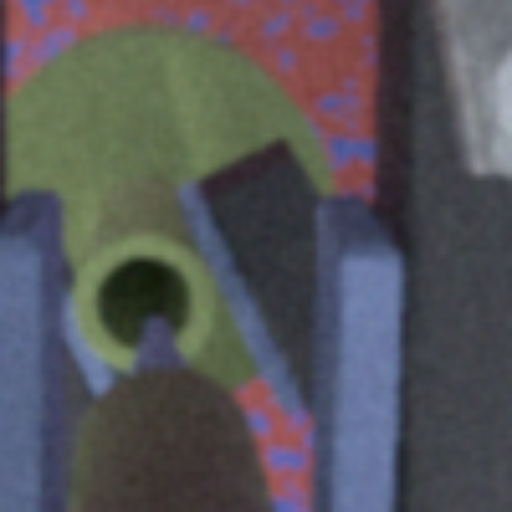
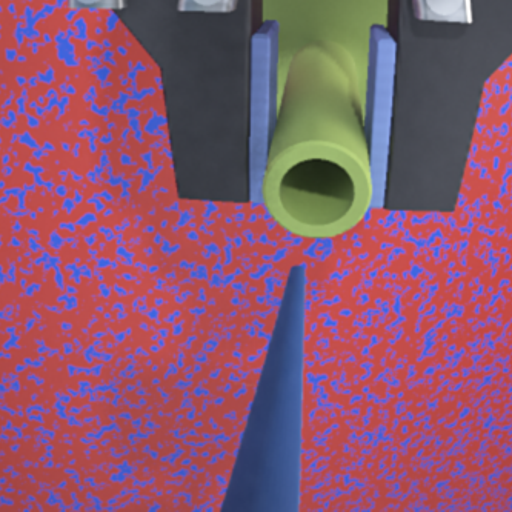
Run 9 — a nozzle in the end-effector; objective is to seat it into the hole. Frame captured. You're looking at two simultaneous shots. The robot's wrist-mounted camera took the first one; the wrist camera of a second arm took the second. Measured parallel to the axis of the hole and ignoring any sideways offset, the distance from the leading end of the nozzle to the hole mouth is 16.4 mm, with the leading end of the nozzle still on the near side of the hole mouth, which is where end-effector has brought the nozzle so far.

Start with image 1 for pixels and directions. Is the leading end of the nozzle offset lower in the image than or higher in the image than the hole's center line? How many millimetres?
Higher, 1.0 mm
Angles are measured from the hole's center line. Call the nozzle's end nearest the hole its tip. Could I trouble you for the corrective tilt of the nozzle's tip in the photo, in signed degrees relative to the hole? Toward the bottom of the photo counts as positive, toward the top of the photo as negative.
-1.5°
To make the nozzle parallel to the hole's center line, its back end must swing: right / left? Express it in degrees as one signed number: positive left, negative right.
1.0
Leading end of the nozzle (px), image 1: (156, 325)
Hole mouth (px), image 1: (144, 303)
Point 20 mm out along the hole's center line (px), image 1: (141, 344)
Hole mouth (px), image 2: (316, 192)
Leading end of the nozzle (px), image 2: (297, 271)
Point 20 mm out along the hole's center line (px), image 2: (311, 291)
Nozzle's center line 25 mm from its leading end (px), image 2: (265, 481)
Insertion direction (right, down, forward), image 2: [0.08, -0.32, 0.94]
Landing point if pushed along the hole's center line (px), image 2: (304, 194)
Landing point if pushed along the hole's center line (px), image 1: (156, 293)
